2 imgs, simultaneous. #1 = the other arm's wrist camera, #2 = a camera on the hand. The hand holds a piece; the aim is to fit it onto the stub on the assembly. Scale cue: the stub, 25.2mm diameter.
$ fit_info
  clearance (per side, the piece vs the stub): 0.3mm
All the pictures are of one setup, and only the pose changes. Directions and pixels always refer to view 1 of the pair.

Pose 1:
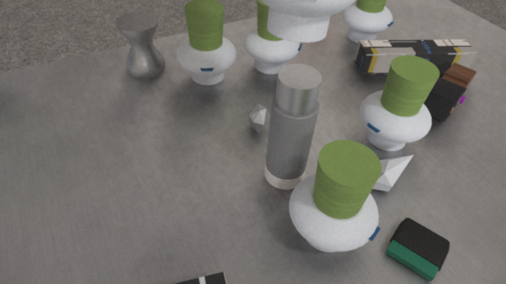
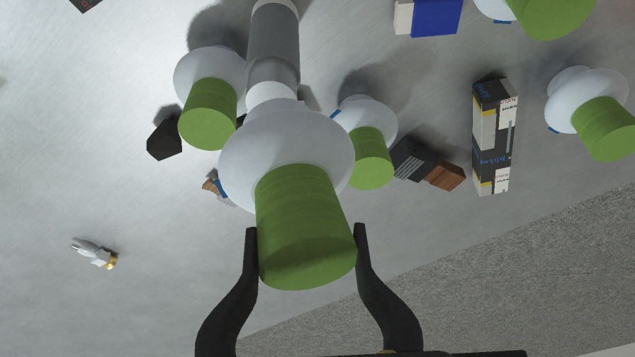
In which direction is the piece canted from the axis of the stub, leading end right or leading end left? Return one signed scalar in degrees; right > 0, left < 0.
-1.3

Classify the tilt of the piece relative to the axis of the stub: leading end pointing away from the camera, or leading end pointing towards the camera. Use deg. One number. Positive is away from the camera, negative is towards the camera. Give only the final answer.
-9.1
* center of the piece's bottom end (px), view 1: (296, 30)
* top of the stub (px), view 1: (300, 76)
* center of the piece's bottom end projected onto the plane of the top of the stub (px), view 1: (291, 70)

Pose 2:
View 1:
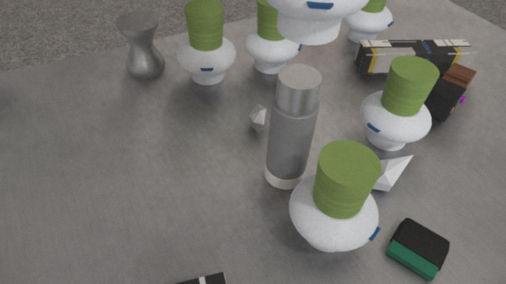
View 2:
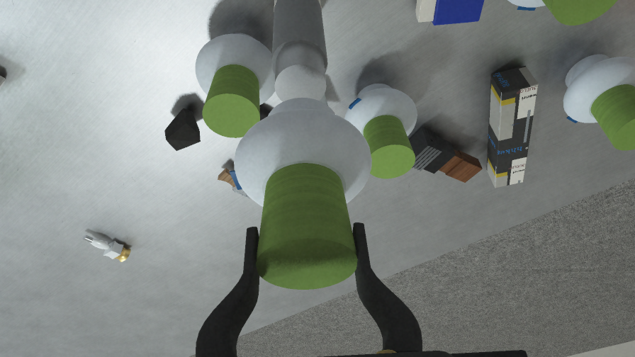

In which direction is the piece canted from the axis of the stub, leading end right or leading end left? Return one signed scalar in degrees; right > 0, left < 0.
0.0

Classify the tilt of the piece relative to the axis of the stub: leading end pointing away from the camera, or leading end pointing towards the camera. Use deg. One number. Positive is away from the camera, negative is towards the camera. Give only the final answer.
0.0
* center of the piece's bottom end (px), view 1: (307, 29)
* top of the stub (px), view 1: (300, 76)
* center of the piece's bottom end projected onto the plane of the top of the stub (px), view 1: (300, 76)

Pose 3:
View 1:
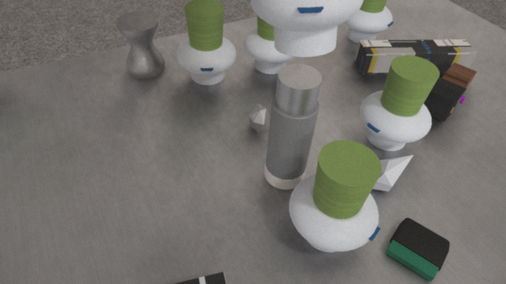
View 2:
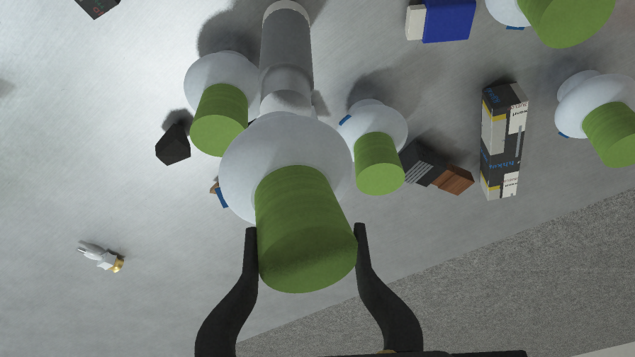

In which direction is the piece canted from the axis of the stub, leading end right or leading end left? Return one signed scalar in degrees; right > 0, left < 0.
+7.4

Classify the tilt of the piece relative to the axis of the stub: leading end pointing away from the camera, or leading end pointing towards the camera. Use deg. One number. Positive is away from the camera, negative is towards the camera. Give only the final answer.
-10.3
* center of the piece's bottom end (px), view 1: (304, 45)
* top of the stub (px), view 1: (300, 76)
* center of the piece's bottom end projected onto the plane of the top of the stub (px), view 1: (299, 79)

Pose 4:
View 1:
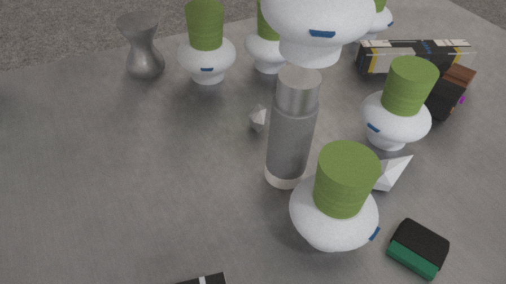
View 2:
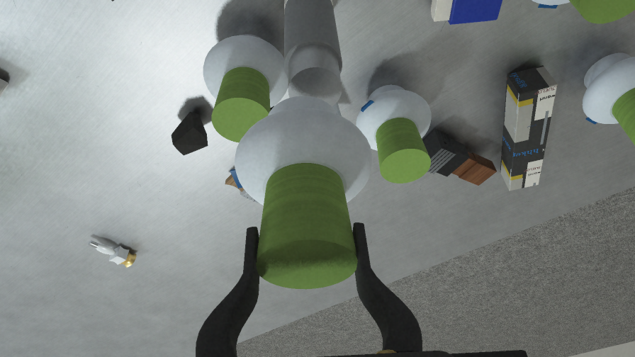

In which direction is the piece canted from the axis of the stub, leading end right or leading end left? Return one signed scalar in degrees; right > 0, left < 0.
-1.0

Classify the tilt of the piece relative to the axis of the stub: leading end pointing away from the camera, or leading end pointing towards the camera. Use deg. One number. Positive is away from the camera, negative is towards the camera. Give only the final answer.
+0.4
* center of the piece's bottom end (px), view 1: (309, 51)
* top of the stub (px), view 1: (300, 76)
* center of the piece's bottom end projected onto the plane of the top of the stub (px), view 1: (303, 83)
